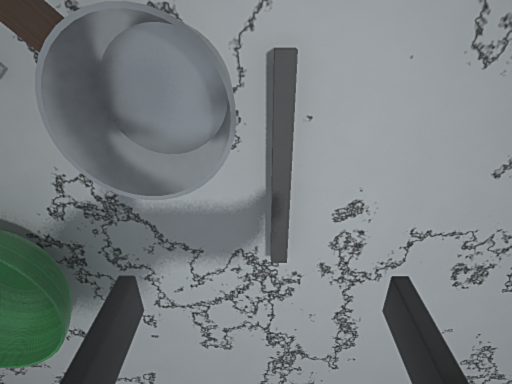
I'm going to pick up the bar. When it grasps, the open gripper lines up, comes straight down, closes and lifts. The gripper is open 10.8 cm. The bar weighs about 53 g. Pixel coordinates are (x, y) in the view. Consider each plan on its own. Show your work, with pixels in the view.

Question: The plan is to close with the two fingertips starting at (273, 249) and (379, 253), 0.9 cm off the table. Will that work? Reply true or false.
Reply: Way in: a finger hits the bar at (274, 247).
Answer: false

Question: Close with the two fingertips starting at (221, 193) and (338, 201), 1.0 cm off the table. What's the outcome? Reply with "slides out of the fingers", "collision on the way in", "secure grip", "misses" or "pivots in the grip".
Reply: Way in: clear.
The fingers overlap it by 0.8 cm from their tips.
Width at the pads: 1.7 cm
Once gripped, the pads press on it head-on.
Weight: about 53 g
Center of mass: (281, 170), 2.7 cm horizontally from the middle of where it's gripped
The pads can hold that.
Answer: secure grip
